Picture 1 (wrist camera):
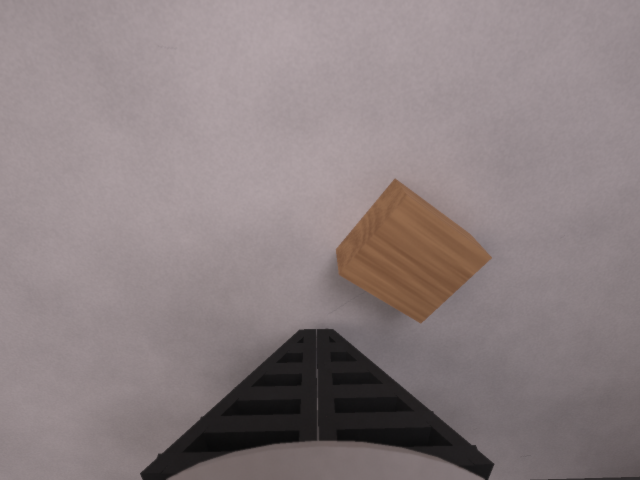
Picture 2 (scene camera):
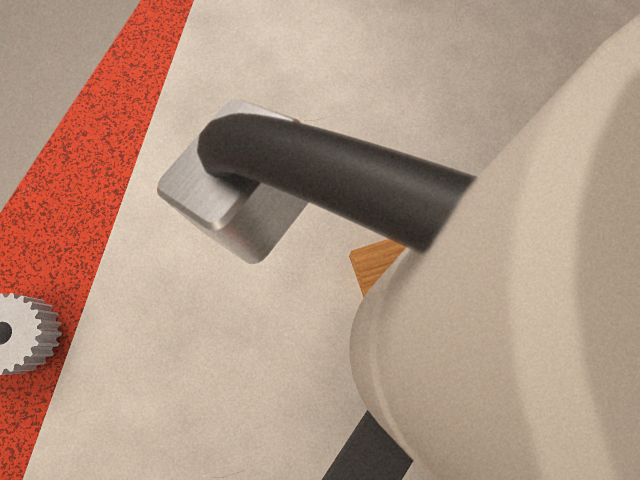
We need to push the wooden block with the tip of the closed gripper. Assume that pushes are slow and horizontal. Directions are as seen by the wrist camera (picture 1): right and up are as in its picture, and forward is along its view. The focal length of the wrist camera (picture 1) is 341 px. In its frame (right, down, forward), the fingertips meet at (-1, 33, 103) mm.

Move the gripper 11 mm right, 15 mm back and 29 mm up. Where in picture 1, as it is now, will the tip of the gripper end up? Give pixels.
(357, 255)

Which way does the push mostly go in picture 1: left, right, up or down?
up

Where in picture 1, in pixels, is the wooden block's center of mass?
(408, 253)

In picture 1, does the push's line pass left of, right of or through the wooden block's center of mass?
Left of it

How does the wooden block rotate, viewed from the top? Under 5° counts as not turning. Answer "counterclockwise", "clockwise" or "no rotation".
clockwise
